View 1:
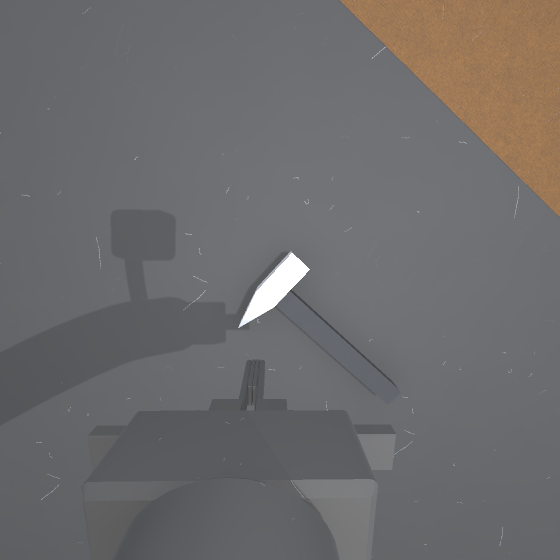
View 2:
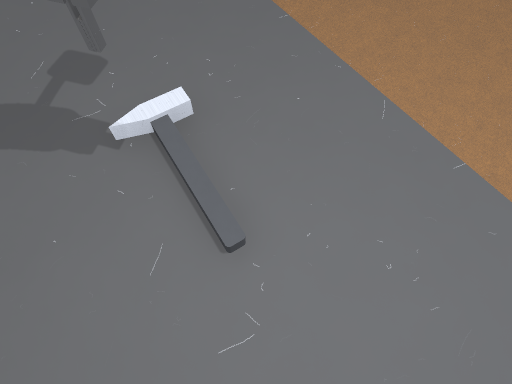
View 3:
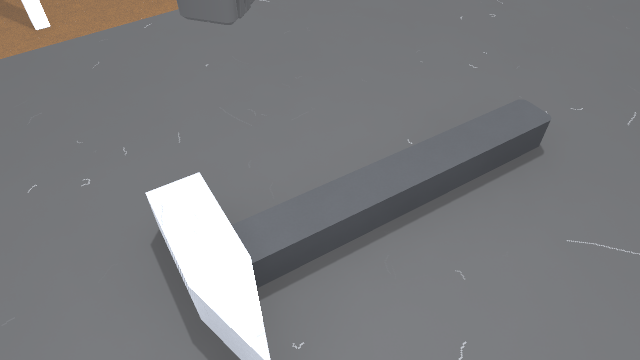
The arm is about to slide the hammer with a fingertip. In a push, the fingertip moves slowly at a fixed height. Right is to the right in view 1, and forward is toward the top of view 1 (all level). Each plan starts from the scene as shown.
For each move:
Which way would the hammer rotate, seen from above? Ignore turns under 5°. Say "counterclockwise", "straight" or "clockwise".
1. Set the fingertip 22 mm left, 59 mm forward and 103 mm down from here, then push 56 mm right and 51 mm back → straight
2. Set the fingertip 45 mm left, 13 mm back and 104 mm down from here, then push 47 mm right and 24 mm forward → counterclockwise
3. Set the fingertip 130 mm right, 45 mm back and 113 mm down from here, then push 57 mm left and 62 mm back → clockwise
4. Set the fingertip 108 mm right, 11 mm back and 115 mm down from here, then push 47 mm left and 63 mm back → clockwise
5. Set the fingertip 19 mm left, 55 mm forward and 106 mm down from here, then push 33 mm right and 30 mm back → straight
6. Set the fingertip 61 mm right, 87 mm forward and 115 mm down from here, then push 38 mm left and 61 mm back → straight
